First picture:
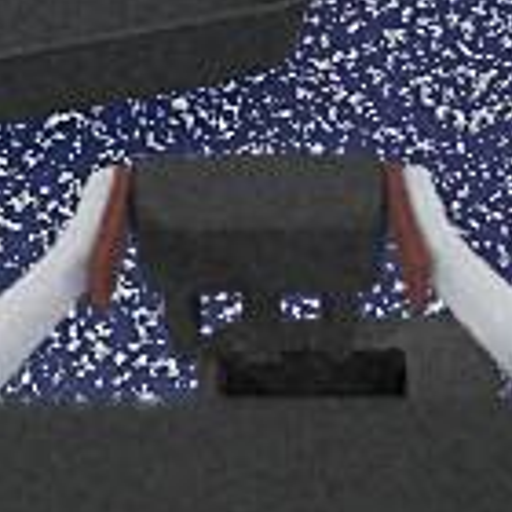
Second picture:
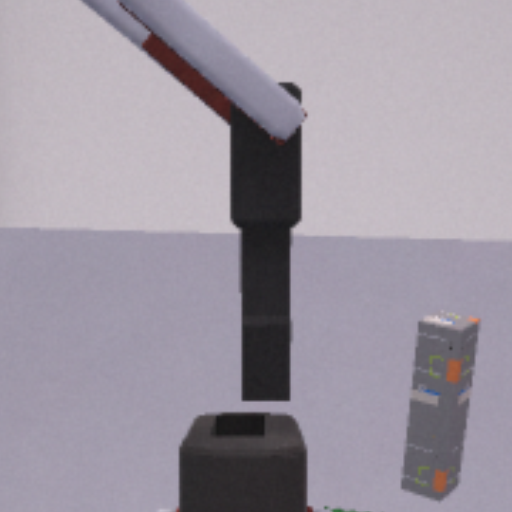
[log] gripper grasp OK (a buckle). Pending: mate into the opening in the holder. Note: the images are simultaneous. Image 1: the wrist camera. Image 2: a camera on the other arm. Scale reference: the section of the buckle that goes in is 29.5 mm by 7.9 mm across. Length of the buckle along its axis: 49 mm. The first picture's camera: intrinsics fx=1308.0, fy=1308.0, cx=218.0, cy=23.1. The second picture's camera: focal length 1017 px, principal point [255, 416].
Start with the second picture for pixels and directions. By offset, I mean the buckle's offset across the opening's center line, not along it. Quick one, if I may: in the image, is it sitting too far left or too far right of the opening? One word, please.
right
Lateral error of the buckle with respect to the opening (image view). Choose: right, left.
Right
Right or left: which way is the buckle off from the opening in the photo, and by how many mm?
Right, 4.3 mm
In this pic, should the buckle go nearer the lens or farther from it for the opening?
Nearer
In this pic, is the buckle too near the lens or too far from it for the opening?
Too far
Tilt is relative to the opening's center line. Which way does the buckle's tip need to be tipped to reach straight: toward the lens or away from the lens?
Toward the lens, by 4°.
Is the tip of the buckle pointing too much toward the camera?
No
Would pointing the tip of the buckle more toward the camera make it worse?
No
